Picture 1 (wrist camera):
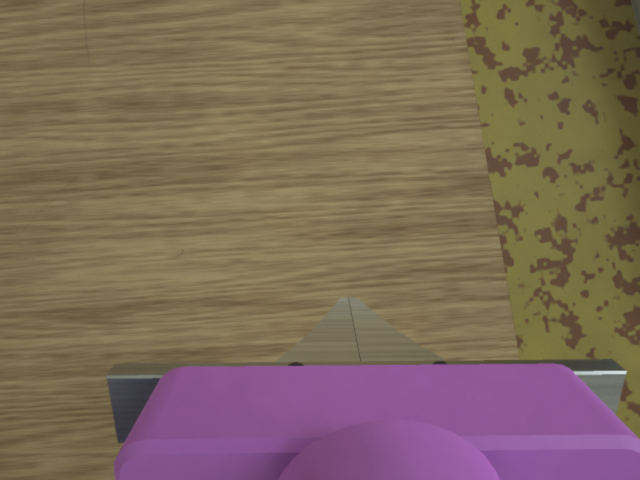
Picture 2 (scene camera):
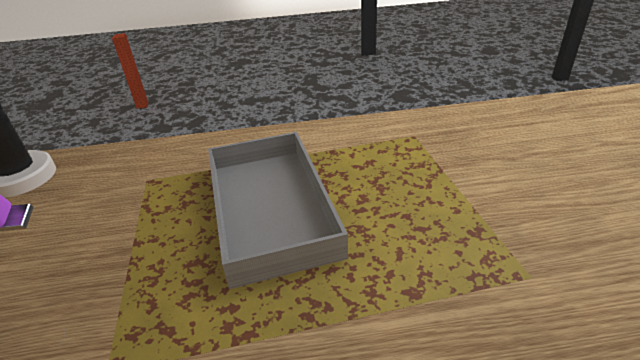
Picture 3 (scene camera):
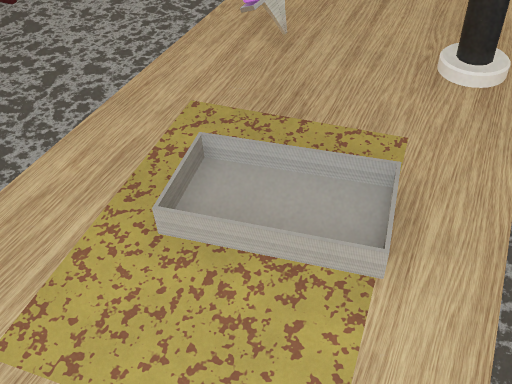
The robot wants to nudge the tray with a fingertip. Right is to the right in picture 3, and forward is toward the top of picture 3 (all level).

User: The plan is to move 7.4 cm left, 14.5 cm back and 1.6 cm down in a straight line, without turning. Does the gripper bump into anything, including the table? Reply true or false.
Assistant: false
